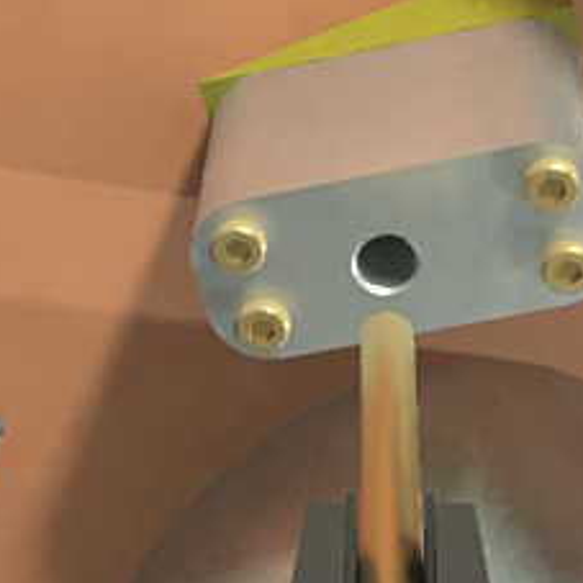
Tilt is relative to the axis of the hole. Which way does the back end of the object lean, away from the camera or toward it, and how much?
Toward the camera, 9 degrees.
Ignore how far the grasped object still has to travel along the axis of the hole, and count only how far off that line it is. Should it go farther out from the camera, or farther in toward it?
Farther out from the camera, 1 mm.
